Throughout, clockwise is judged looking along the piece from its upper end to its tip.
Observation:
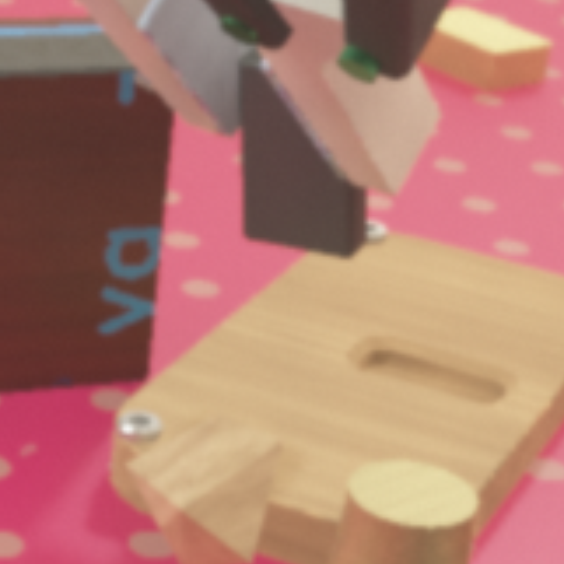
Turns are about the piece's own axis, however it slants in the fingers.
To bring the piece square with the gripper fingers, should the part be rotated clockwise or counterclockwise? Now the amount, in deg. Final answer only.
11 deg clockwise
